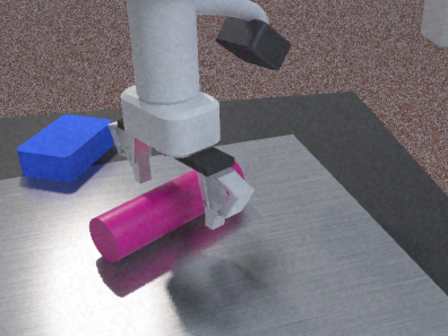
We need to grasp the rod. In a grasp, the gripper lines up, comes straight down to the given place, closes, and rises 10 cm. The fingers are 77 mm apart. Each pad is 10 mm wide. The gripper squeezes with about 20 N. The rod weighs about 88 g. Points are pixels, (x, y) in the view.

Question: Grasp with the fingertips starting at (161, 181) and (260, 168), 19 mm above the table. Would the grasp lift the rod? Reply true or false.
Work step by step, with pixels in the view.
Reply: Way in: clear.
The fingers overlap it by 13 mm from their tips.
They meet a corner or a slope.
That's too steep for friction to hold.
Answer: false
